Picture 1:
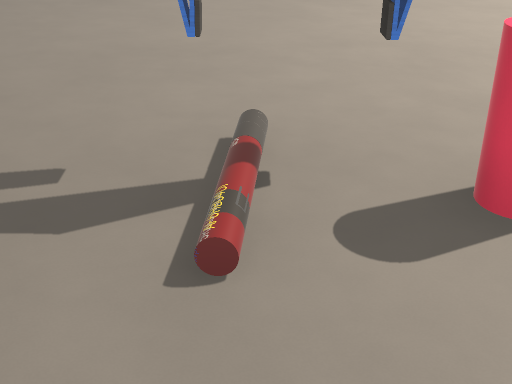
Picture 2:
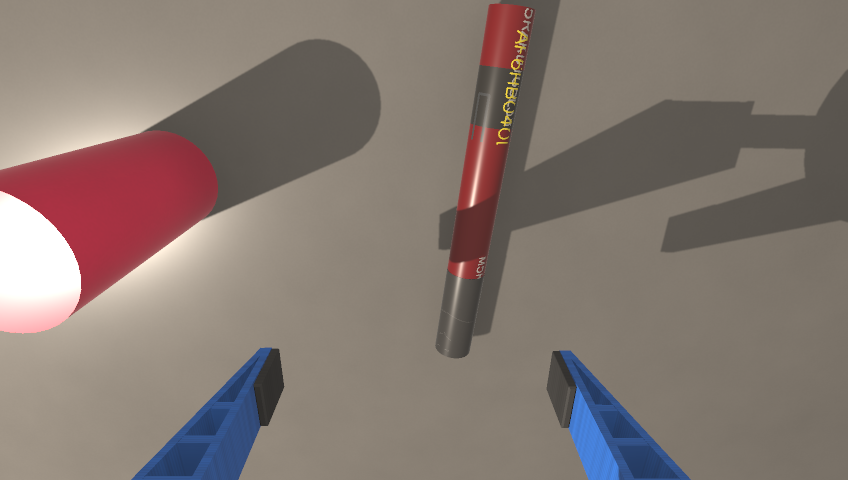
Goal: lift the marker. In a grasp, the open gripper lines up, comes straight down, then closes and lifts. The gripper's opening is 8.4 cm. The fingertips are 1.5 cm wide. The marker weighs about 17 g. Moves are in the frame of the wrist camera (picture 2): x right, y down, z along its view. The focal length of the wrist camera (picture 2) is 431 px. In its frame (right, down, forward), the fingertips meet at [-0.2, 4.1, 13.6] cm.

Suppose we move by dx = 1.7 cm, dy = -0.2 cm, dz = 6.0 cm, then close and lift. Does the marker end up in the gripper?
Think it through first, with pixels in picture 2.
Open fingertips: [363, 324] and [548, 326]
Their height above the table: 0.8 cm
Way in: clear.
The fingers overlap it by 0.9 cm from their tips.
Width at the pads: 1.7 cm
Once gripped, the pads press on it head-on.
Weight: about 17 g
Center of mass: [477, 204], 5.8 cm horizontally from the middle of where it's gripped
The pads can hold that.
Answer: Yes.

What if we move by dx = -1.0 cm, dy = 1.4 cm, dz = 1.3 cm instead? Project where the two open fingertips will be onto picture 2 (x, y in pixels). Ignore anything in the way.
[266, 397] and [509, 398]

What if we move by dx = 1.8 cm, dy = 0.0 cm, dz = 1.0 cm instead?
[346, 359] and [595, 361]

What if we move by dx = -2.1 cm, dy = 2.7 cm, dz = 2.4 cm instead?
[246, 421] and [473, 423]

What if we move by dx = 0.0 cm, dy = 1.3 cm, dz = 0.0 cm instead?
[282, 409] and [548, 410]

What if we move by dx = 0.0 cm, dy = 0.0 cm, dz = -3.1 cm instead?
[240, 404] and [584, 407]

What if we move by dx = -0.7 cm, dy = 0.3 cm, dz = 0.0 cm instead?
[261, 375] and [528, 378]

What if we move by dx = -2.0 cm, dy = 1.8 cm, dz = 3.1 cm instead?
[256, 390] and [474, 391]

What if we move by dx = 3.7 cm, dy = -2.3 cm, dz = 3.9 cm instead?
[406, 282] and [612, 284]
